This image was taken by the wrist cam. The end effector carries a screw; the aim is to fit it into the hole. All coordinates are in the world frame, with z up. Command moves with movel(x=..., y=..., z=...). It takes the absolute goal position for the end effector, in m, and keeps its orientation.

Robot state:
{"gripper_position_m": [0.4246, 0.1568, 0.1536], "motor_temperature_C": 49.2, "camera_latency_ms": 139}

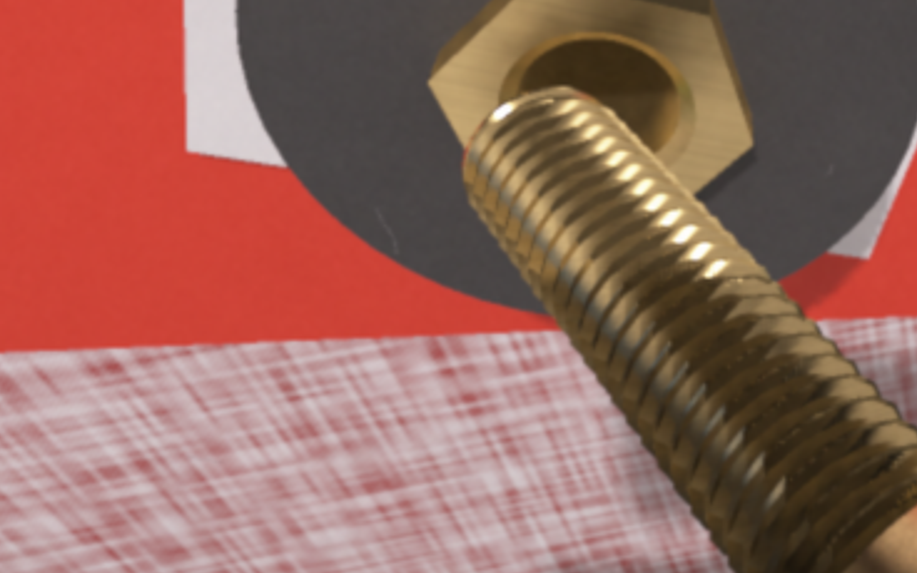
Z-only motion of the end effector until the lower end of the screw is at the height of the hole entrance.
movel(x=0.4246, y=0.1568, z=0.1464)
